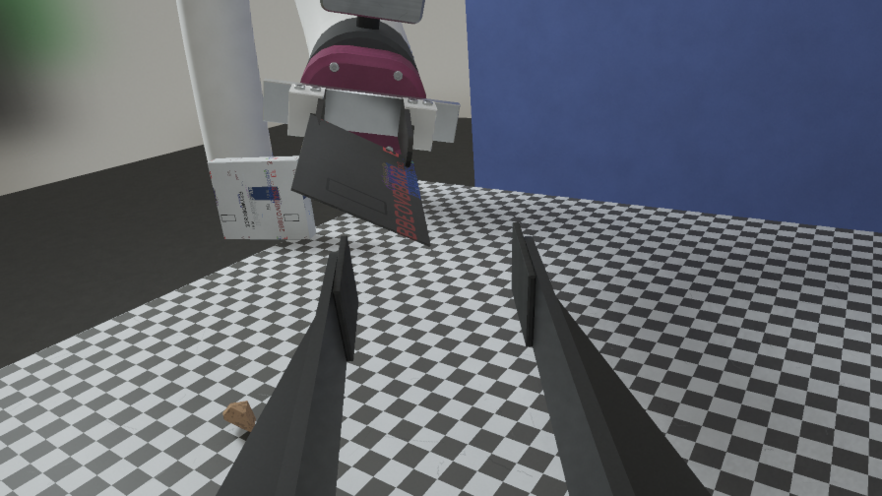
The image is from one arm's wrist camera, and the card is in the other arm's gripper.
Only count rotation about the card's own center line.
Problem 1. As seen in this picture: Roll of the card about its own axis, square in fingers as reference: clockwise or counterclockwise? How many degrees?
Clockwise, 19.2 deg
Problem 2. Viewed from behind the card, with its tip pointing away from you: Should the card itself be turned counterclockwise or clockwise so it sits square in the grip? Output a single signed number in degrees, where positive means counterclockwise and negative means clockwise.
-19.2
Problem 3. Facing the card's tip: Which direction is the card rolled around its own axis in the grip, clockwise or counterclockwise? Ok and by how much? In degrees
Clockwise, 19.2 deg
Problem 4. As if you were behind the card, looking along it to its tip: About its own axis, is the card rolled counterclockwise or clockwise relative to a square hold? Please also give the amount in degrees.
Counterclockwise, 19.2 deg
